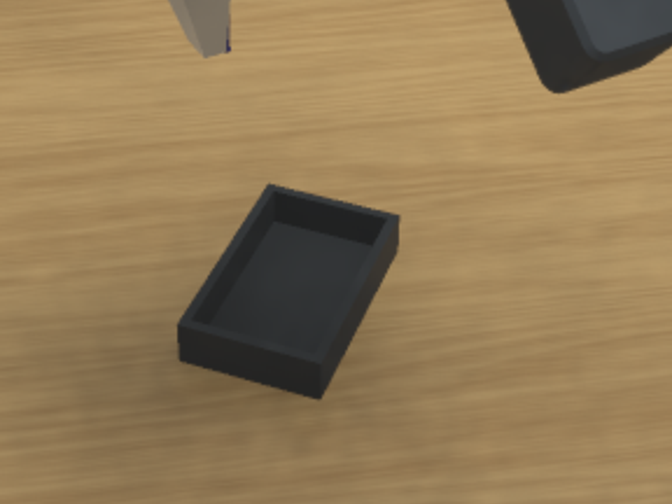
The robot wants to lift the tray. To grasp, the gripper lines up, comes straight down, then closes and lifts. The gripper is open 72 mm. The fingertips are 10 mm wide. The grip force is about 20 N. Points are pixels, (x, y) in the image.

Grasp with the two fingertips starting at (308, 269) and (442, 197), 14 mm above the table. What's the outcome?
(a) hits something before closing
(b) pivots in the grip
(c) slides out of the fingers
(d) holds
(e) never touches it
d
